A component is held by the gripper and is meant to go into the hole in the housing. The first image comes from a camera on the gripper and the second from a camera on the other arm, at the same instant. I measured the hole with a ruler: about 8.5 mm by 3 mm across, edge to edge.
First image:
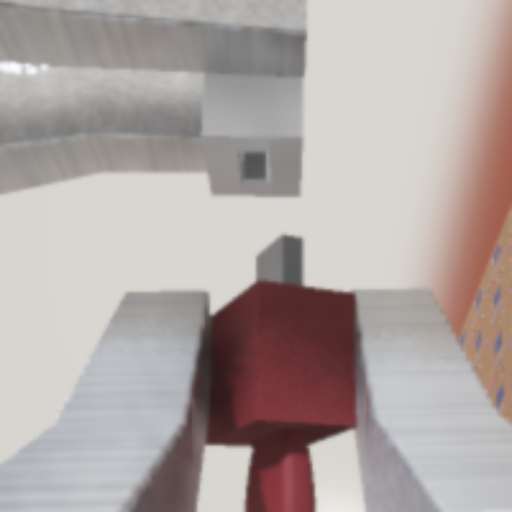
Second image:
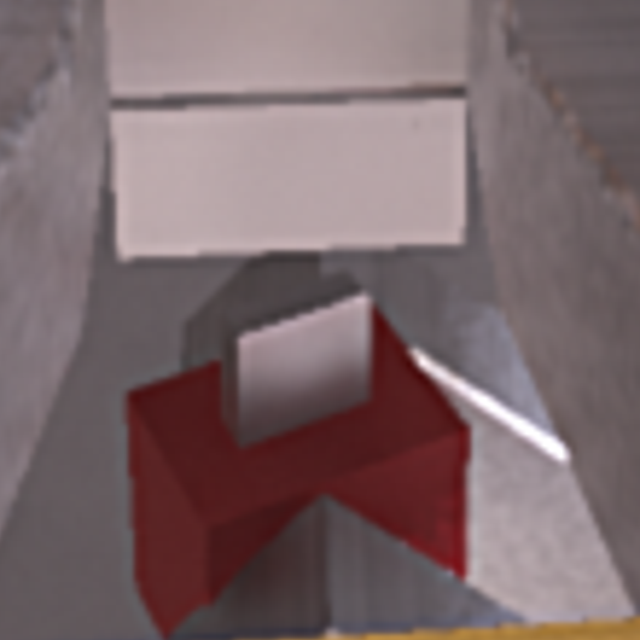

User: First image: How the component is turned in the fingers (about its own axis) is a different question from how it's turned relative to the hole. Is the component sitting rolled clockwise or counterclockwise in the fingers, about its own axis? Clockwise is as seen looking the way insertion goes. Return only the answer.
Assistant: Clockwise

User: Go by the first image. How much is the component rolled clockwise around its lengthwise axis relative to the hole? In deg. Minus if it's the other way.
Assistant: +24

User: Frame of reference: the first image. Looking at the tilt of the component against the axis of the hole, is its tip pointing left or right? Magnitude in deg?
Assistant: Left, 1°
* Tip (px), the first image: (279, 246)
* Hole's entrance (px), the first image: (254, 168)
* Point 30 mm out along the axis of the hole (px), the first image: (249, 403)
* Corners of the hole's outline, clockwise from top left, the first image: (241, 153), (265, 153), (266, 182), (244, 182)
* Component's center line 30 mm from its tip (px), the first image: (278, 497)
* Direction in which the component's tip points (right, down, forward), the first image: [-0.03, -0.93, 0.37]
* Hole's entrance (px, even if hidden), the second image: (291, 180)
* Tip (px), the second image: (294, 302)
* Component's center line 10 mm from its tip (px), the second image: (297, 439)
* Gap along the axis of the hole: 10.6 mm
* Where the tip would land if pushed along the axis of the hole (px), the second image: (292, 146)
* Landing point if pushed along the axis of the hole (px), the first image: (279, 168)
